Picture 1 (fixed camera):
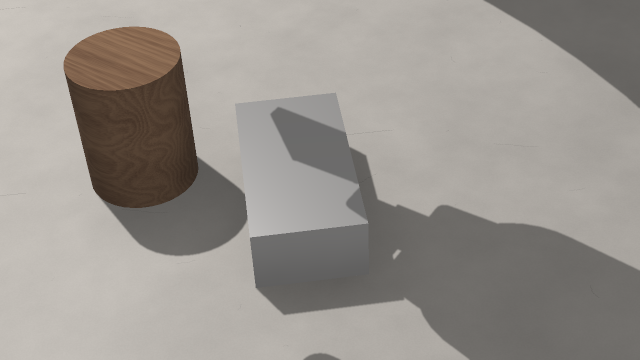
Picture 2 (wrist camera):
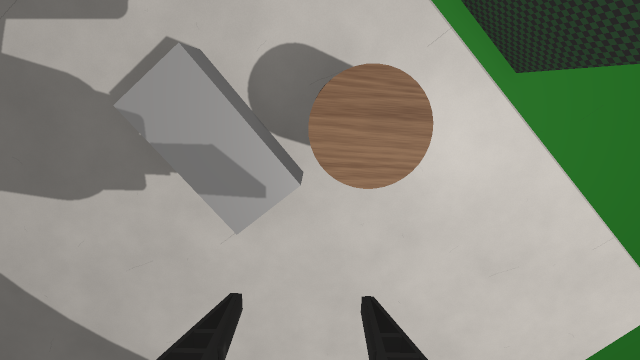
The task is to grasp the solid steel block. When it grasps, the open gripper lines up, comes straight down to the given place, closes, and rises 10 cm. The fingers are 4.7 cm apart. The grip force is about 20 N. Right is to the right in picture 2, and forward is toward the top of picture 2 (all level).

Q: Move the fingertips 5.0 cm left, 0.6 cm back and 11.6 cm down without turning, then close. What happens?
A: It slips out as the fingers close.

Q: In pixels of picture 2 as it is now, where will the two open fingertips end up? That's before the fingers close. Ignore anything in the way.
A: [213, 208] and [275, 209]

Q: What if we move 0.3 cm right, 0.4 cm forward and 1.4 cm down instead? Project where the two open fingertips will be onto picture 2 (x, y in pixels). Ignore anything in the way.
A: [257, 273] and [365, 275]
